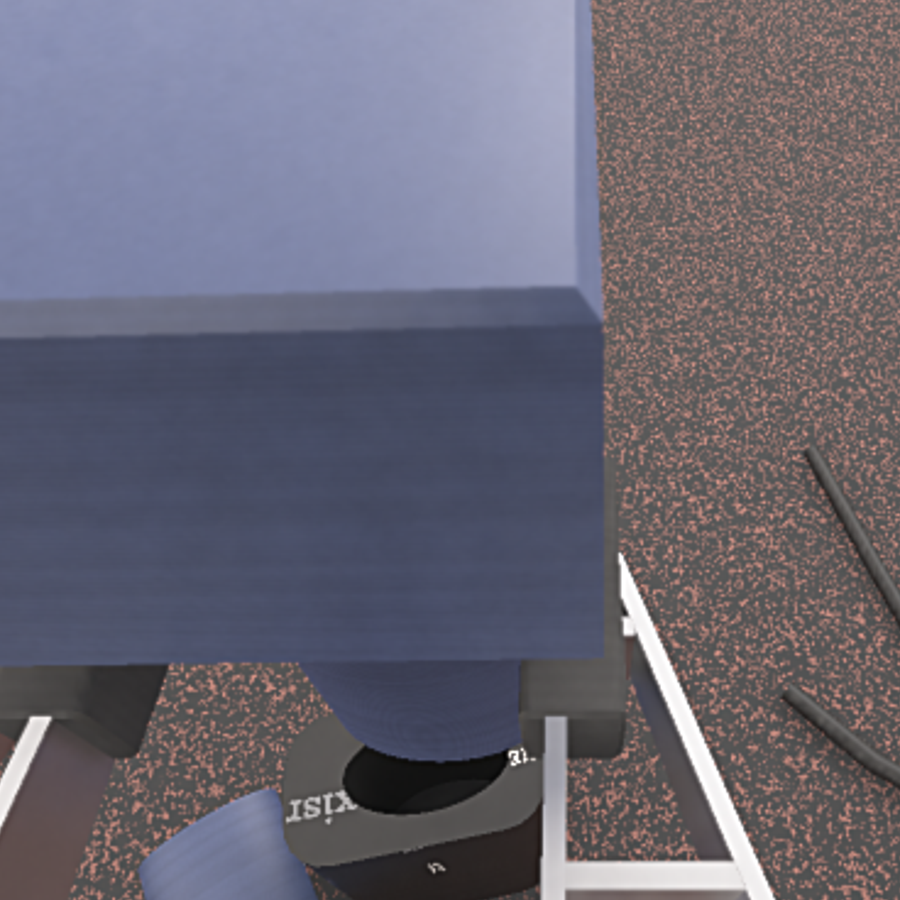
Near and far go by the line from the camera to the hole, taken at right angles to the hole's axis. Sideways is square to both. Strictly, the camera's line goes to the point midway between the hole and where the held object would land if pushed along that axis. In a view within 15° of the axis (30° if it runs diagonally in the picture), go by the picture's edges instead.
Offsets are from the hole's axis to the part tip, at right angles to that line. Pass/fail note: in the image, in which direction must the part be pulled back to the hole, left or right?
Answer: Left
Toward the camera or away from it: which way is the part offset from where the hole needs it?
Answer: Toward
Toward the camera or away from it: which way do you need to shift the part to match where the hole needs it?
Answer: Away
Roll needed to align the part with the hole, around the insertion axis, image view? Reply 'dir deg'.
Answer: ccw 11
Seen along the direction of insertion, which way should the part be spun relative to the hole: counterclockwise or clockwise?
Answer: It should be spun counterclockwise.
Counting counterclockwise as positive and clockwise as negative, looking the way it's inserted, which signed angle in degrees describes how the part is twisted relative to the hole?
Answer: -11°
